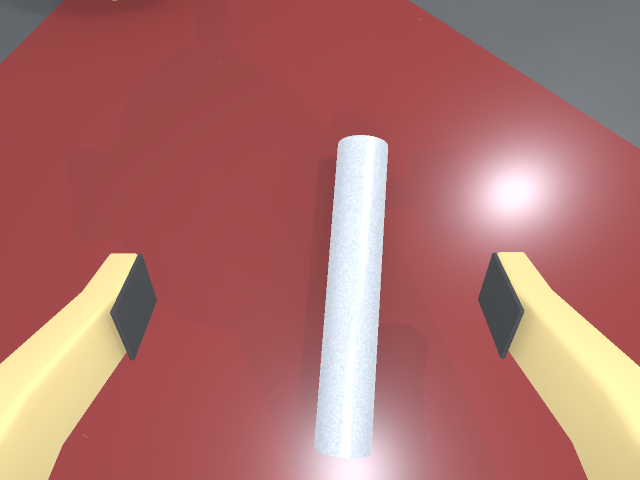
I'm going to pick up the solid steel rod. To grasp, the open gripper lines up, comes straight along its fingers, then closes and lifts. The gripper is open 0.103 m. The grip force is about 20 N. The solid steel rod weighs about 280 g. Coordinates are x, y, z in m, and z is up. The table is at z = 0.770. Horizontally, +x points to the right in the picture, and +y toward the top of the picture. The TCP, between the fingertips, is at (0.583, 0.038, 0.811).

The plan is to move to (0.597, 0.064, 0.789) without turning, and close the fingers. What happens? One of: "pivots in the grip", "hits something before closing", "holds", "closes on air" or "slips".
holds

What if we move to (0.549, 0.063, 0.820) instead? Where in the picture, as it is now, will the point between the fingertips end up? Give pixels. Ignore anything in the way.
(203, 187)
